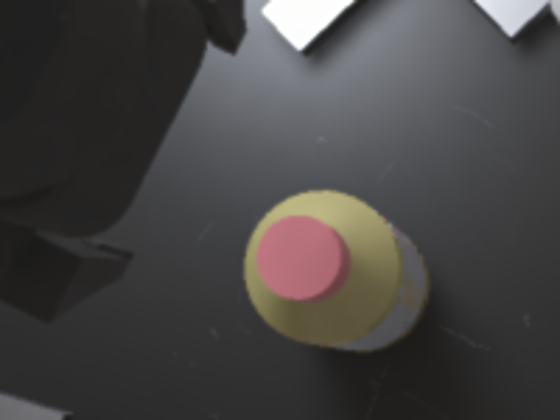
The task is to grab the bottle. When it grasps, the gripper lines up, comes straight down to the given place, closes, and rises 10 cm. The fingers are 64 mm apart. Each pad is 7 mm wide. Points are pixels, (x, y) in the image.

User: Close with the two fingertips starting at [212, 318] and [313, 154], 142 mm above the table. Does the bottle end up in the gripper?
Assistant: No.
